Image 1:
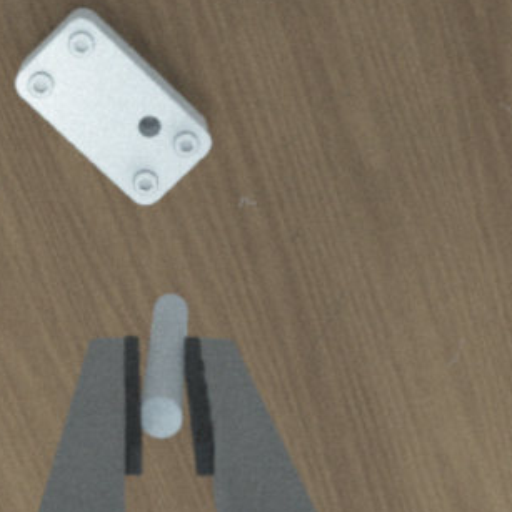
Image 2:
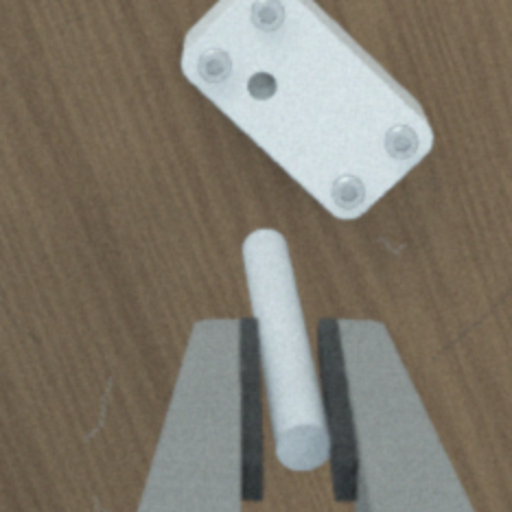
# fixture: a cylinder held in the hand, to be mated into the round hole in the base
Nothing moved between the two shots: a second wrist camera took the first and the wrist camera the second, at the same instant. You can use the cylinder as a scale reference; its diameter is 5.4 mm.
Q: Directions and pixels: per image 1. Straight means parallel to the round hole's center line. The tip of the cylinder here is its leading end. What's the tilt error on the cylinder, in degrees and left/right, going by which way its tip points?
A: 4° right
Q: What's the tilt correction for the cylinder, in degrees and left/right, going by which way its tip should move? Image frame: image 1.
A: 4° left
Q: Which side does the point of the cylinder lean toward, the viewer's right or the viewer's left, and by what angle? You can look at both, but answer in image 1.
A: The viewer's right, 4°
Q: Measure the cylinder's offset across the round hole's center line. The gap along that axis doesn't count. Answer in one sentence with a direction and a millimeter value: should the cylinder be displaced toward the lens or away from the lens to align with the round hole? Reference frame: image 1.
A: It should be displaced 5.7 mm toward the lens.
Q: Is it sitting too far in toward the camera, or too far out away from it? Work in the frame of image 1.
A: Too far out away from it
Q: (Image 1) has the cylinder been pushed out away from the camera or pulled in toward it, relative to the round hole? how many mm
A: pushed out away from the camera, 5.7 mm
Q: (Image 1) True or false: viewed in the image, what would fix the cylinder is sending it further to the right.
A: False
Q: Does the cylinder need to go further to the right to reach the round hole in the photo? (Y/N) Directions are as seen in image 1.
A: N
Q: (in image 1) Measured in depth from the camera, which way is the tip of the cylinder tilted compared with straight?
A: Away from the camera
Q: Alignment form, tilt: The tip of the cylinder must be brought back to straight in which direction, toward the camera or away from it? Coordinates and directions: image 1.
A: The tip must be brought back 6° toward the camera.
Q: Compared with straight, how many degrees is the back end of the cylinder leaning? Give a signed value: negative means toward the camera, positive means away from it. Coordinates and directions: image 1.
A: -6°
